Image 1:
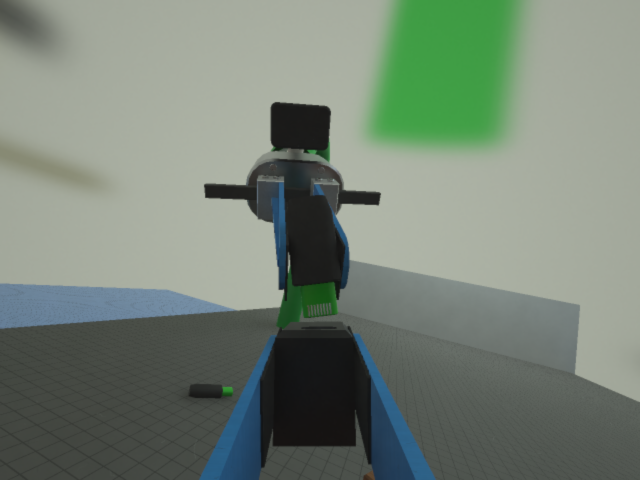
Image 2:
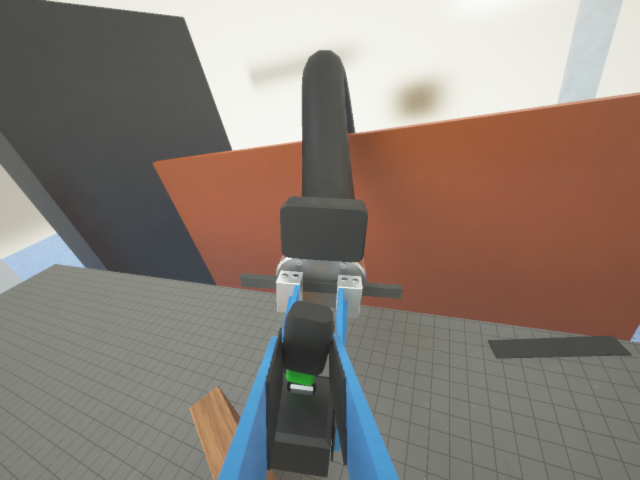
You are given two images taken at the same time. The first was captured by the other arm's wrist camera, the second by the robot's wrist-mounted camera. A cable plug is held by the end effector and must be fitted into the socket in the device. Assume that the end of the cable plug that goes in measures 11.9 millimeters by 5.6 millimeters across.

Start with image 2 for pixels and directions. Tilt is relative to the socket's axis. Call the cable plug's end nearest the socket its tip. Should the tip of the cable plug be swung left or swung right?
It should be swung right.
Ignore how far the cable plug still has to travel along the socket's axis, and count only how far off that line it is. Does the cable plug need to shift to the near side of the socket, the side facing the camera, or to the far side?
near
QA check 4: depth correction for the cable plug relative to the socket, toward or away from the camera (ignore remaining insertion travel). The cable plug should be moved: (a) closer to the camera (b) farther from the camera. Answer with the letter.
a
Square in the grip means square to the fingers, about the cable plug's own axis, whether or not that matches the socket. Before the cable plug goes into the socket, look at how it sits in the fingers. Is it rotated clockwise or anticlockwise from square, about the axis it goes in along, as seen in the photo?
It's rotated clockwise from square.
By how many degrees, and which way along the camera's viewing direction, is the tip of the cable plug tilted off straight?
2° away from the camera
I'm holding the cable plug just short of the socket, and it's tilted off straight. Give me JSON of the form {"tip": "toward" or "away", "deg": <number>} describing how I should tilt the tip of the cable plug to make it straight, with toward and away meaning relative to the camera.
{"tip": "toward", "deg": 2}
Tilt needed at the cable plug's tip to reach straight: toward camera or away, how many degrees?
Toward, 2°
